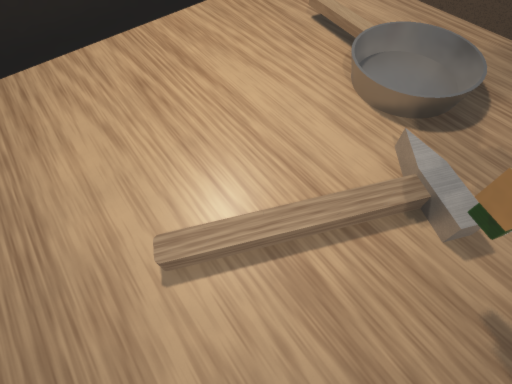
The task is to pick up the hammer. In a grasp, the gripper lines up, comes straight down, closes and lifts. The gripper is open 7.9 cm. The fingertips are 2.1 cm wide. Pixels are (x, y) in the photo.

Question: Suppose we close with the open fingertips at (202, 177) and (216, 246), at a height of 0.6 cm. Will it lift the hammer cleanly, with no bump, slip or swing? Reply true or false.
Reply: false
